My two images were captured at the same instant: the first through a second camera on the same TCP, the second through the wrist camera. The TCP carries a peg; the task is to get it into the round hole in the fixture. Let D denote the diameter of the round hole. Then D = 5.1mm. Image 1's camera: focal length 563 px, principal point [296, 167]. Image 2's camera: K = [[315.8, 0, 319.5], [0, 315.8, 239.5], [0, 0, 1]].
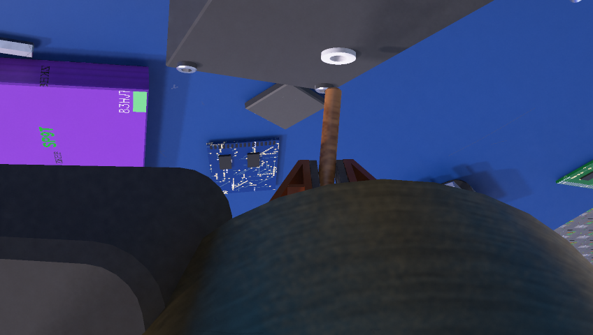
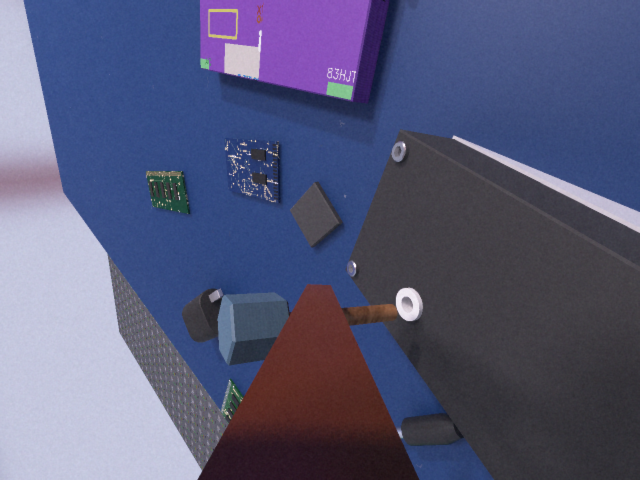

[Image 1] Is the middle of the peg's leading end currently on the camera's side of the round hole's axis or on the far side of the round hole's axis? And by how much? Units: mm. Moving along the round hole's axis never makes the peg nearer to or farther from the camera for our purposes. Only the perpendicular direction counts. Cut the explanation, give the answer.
6.0 mm to the camera's side
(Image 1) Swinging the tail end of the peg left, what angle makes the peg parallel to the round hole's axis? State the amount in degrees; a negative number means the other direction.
-4
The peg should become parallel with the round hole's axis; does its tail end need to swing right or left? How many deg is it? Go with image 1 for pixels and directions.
4° right
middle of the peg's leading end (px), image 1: [333, 89]
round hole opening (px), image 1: [338, 58]
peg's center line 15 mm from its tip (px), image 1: [329, 142]
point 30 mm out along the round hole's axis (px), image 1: [337, 160]
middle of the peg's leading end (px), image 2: [393, 312]
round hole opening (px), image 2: [407, 304]
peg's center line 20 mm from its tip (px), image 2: [331, 318]
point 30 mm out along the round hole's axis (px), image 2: [322, 319]
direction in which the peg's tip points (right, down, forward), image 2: [0.87, 0.04, 0.49]
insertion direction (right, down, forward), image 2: [0.88, -0.03, 0.48]
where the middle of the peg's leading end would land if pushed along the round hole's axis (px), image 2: [422, 306]
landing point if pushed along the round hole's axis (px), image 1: [334, 51]
